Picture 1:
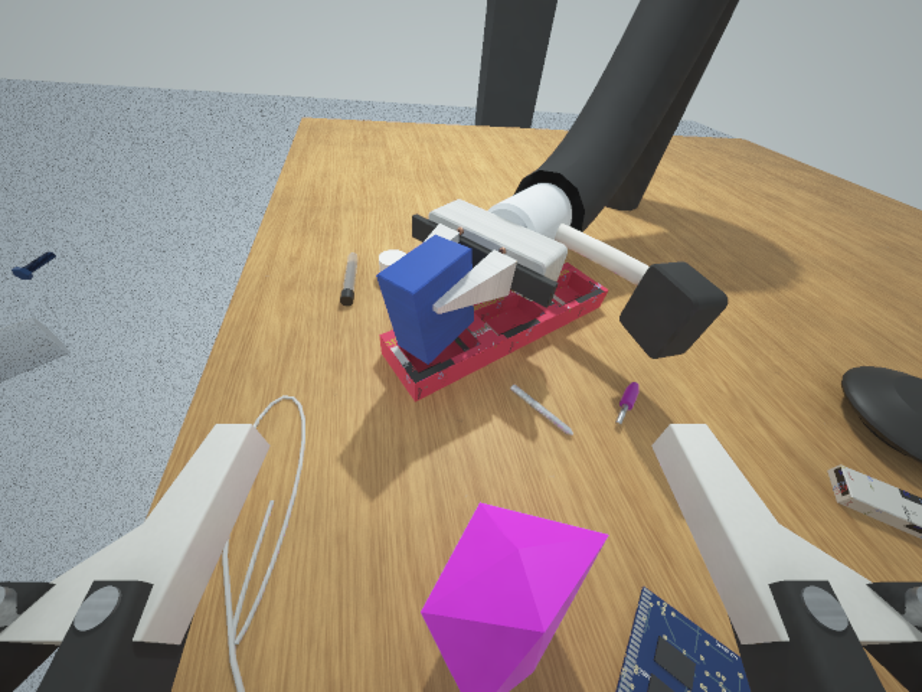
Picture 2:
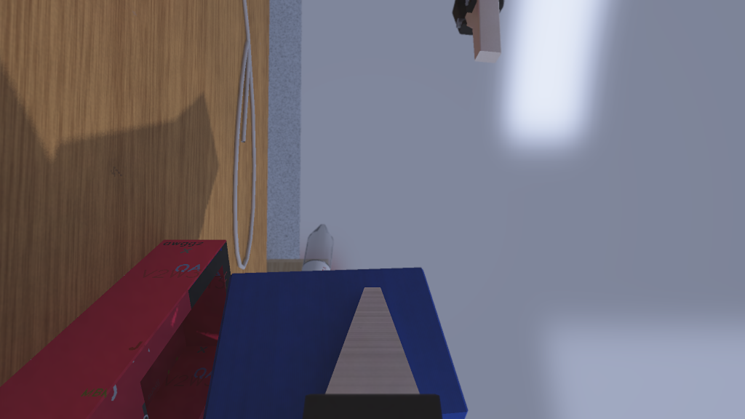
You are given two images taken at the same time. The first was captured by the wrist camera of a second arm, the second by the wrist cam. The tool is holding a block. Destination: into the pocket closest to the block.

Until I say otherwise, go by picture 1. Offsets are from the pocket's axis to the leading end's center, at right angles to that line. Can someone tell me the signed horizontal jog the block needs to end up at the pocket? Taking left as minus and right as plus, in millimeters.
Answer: +2.1 mm
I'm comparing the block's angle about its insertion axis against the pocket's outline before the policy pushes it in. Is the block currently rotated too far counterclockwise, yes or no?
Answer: Yes.
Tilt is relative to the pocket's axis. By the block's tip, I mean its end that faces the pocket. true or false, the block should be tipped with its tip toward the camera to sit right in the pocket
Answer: true
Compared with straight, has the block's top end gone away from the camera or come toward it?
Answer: Toward
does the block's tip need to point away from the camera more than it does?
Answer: no
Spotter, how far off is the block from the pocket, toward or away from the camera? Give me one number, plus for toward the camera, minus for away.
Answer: -3.4 mm
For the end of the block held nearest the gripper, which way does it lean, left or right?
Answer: left
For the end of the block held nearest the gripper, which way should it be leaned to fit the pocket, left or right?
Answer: right
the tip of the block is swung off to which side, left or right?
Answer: right
